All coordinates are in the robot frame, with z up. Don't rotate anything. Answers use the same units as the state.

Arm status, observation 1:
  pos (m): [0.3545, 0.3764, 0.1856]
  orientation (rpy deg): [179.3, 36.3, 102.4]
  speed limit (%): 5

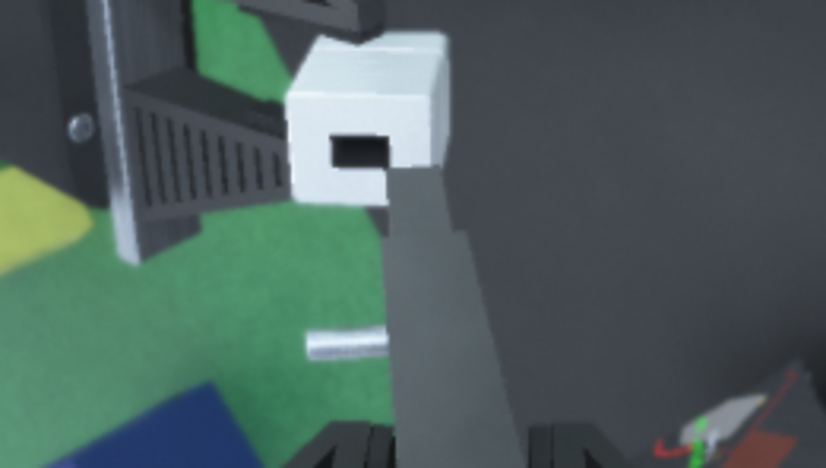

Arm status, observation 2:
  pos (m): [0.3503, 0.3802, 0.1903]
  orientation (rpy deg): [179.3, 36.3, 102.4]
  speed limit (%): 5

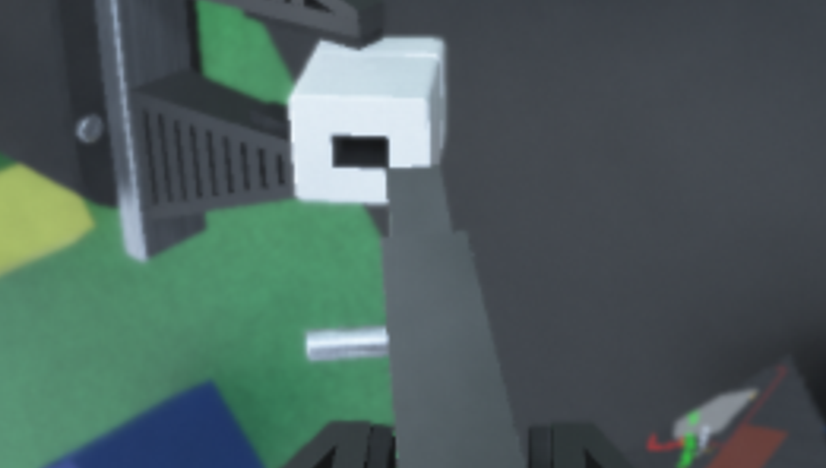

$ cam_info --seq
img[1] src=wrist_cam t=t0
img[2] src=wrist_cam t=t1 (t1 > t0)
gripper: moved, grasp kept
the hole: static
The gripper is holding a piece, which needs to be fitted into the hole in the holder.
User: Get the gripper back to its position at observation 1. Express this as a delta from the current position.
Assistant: [0.0042, -0.0038, -0.0047]
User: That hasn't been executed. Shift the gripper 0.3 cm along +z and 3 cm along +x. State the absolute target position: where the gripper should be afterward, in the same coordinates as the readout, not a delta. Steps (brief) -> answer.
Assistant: Now at [0.3503, 0.3802, 0.1903]
Move by [0.0300, 0.0000, 0.0030]
x: 0.3503 + 0.0300 = 0.3803
y: 0.3802 + 0.0000 = 0.3802
z: 0.1903 + 0.0030 = 0.1933
=> [0.3803, 0.3802, 0.1933]
